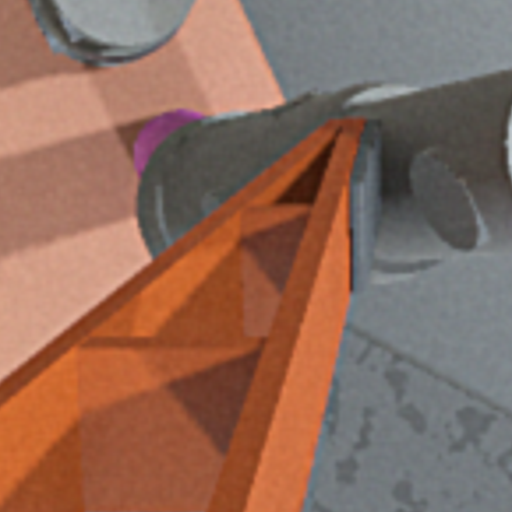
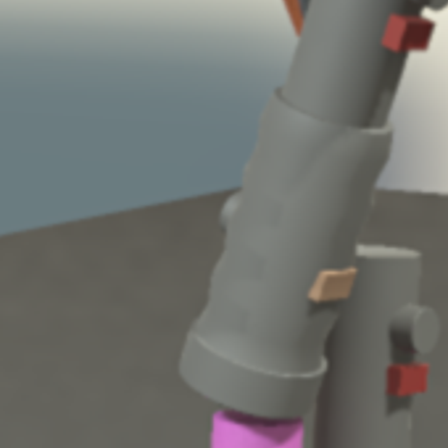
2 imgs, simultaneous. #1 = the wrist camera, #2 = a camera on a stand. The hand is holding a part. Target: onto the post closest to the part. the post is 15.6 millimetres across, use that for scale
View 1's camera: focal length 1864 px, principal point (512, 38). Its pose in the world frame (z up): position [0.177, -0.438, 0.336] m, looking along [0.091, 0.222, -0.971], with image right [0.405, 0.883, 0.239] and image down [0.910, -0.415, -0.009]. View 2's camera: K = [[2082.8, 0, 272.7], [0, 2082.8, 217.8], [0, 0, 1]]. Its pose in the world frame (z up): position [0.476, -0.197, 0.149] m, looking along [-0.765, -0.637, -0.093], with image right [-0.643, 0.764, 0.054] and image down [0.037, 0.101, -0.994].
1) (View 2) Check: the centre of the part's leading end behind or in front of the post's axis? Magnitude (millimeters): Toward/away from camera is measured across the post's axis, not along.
In front, 2.3 mm

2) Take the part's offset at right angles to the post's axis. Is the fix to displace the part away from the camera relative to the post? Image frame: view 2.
Yes

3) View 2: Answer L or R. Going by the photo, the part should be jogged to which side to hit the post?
R

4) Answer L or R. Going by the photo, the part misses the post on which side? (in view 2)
L

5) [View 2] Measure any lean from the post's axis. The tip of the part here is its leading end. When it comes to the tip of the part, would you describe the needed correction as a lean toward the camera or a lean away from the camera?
Toward

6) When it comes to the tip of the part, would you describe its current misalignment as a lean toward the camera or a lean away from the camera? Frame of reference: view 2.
Away

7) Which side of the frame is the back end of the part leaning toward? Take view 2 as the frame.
Right
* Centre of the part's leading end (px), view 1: (223, 206)
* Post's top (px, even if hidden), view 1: (211, 179)
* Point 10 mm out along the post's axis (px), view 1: (218, 184)
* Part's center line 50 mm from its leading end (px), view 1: (392, 180)
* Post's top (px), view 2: (258, 417)
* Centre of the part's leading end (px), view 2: (245, 386)
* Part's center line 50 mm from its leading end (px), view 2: (331, 117)
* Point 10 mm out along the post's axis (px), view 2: (261, 360)
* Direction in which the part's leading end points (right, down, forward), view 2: [-0.29, 0.91, 0.29]
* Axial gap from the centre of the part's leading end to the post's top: 5.7 mm
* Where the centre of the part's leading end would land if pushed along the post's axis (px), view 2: (244, 419)
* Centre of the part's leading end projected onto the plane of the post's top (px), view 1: (219, 202)

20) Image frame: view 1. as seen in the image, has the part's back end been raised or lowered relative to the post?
it's been raised.

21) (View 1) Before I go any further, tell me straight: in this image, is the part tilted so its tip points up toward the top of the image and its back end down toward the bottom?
No

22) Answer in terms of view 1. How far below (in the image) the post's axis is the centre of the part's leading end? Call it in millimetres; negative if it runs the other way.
3.2

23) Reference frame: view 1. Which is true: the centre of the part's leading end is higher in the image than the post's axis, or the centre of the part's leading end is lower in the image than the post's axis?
Lower
